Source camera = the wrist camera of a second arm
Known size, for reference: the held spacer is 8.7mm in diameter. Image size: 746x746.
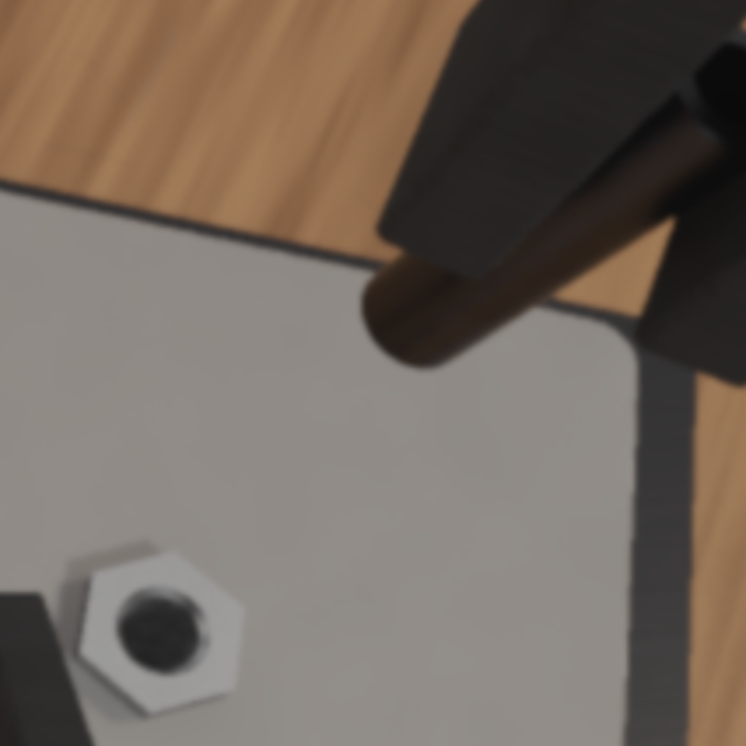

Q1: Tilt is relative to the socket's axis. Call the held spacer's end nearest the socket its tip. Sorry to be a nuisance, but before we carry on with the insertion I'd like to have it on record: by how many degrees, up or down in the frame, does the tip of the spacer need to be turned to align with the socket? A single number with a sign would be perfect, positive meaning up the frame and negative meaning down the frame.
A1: -4°

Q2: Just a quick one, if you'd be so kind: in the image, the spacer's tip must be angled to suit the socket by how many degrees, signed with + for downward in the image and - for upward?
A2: +4°

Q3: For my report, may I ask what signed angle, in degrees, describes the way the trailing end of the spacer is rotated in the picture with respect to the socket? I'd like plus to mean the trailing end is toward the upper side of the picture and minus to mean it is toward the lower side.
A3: -4°

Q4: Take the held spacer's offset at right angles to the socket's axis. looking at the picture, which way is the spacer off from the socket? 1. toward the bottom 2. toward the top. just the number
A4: 2

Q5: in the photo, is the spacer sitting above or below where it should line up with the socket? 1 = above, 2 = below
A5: 1

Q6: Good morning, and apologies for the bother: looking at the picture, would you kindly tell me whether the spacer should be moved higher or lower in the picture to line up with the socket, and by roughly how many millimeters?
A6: Lower, by 2 mm

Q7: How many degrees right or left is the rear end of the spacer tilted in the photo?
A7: 8° right.

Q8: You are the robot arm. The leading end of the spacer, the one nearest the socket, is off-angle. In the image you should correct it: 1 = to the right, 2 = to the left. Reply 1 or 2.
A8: 1

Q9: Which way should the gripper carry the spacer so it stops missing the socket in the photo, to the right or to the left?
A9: It should carry it to the right.

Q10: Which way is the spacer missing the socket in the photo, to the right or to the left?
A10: It's missing it to the left.
